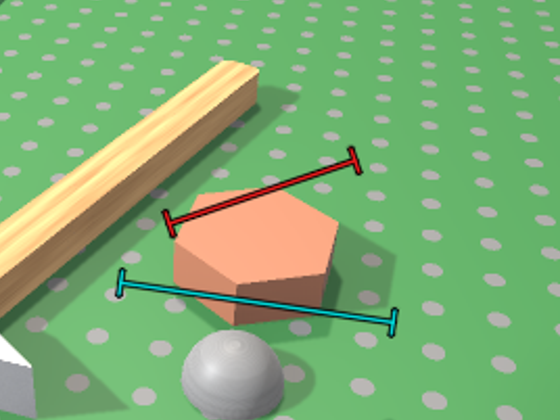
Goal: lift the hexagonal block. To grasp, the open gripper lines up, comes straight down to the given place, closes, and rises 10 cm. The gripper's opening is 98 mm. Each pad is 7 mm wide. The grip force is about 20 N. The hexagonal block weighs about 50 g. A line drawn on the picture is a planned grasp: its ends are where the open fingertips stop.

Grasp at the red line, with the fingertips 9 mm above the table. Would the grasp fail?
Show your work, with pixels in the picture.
Open fingertips: (169, 223) and (354, 160)
Way in: clear.
The fingers overlap it by 12 mm from their tips.
They only catch its edge, so the first finger pushes it aside.
Answer: Yes
